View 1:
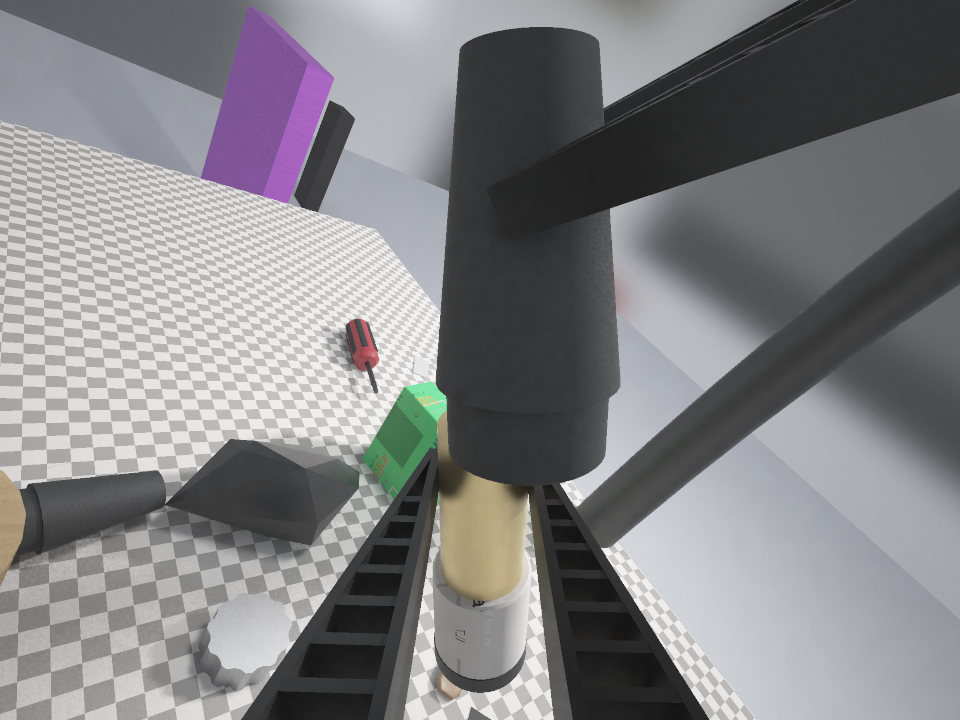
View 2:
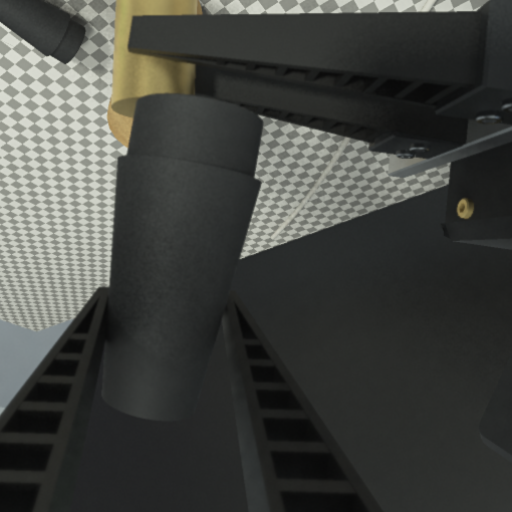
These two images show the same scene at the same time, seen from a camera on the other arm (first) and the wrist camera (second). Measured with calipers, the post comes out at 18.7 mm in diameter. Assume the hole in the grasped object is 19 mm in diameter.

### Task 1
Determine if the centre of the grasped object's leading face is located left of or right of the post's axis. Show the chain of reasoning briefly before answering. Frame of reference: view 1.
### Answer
Leading end at [526, 445], post at [484, 424]
Gap along the axis ≈ 2.7 mm
Pushed straight on, it lands at [525, 457]
Its miss has a component of 41.5 px right
Scale that way ≈ 5.4 px/mm
Offset = 41.5 / 5.4 = 7.7 mm
So: Right
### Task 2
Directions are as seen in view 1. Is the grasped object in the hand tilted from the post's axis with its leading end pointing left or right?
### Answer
Right
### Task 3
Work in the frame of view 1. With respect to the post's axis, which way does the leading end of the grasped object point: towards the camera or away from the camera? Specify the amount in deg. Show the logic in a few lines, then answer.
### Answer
If it were straight, the grasped object would be seen about 55° from end-on
It's seen about 63° from end-on
Its rear end leans 63 - 55 = 8° away from the camera, so its leading end points towards the camera
So: Towards, 8°
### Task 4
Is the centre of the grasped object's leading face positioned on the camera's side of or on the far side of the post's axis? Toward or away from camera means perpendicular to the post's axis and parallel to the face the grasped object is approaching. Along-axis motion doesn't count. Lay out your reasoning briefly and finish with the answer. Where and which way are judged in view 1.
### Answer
View 1: leading end at [526, 445], post at [484, 424]
View 2: leading end at [199, 113], post at [152, 109]
Let g be the gap along the axis, d the offset away from view 1's camera, and s the offset to the right in view 1
s ≈ 7.7 mm
In view 1 it looks -3.4 mm out along the axis: 0.84 g + 0.54 d - 0.03 s = -3.4
In view 2 it looks 9.9 mm across the axis (right is positive): -1.0 d - 0.03 s = 9.9
Solving: g = 2.7 mm, d = -10.1 mm
So: Camera's side
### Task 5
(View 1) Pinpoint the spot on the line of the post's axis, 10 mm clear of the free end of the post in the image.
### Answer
[485, 379]
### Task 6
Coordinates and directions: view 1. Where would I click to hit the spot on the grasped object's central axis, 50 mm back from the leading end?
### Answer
[527, 130]
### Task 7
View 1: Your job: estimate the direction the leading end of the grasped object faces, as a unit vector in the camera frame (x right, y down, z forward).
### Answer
[0.02, 0.96, 0.29]
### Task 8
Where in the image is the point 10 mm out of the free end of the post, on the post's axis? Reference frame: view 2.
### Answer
[151, 153]
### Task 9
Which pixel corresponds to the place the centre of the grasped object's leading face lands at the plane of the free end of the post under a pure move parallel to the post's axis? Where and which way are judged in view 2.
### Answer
[200, 100]
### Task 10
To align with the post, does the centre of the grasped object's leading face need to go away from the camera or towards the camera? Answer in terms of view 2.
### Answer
Away
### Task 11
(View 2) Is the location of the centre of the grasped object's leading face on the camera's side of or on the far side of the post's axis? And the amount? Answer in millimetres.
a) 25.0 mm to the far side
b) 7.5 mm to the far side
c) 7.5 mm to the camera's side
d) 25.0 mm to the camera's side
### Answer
c
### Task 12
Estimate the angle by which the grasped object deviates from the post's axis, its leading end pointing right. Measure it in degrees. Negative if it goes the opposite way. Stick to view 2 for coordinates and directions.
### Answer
8
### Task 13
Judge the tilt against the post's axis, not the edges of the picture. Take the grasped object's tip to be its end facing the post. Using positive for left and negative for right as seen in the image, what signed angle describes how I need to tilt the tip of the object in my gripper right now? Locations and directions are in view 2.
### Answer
8°
